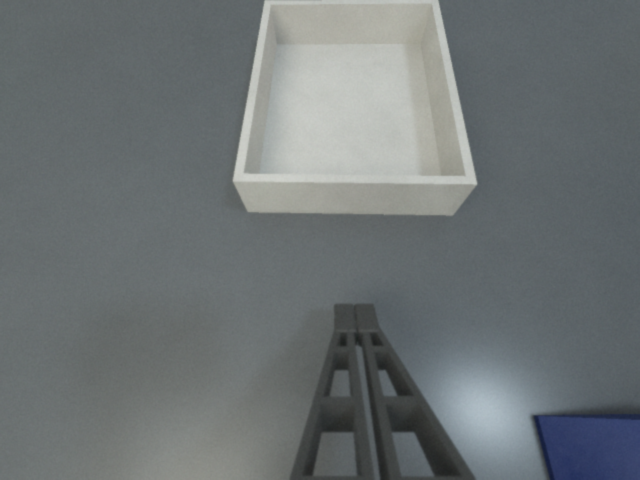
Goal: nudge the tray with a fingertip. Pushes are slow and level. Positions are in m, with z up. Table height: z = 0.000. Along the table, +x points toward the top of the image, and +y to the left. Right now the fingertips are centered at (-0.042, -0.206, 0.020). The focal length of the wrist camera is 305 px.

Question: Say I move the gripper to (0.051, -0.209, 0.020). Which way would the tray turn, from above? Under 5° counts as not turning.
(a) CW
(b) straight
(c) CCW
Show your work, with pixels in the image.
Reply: The push goes from (353, 310) to (351, 124).
In the image, it goes mostly up.
The center of mass is at (349, 105). Projected to the push's height, it's at (350, 88).
The push's line passes through the center of mass.
Pushing up, through the center of mass, slides it with almost no turn.
Answer: b

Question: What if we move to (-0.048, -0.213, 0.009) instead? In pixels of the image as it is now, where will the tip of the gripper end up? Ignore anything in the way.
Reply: (370, 331)
